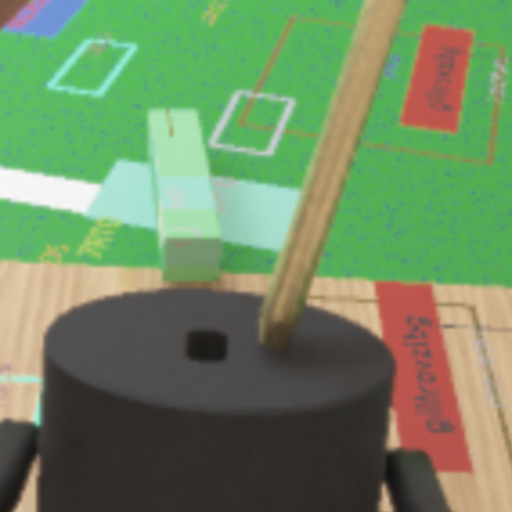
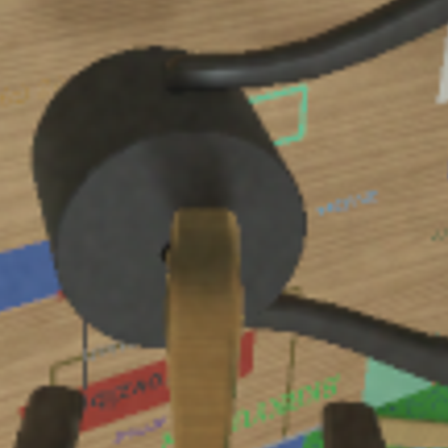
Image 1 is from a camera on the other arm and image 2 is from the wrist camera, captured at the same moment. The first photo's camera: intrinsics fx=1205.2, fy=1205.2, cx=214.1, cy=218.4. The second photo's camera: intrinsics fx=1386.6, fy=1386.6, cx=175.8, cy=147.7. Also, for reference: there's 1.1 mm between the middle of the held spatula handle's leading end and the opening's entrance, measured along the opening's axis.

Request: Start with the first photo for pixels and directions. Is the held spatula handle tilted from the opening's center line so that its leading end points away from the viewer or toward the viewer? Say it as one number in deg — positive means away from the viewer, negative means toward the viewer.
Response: -14.1
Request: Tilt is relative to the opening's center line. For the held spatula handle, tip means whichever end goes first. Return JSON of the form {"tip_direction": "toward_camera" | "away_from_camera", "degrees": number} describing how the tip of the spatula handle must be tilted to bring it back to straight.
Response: {"tip_direction": "away_from_camera", "degrees": 14.1}
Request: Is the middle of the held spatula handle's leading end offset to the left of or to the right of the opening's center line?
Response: right
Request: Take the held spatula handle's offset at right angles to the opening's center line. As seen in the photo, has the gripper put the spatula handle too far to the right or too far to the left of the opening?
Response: It has put it too far to the right.
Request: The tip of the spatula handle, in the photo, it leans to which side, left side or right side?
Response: left
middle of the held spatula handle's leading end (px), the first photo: (269, 345)
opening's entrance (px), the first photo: (206, 345)
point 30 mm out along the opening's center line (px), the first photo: (222, 133)
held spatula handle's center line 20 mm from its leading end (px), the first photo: (316, 208)
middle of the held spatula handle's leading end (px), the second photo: (204, 215)
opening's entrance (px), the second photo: (195, 252)
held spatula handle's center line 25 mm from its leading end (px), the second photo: (204, 256)
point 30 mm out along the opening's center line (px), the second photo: (232, 343)
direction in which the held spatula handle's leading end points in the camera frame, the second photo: [0.02, -0.23, 0.97]
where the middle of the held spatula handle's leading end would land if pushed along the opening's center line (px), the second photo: (203, 212)
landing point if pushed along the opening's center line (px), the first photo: (269, 352)
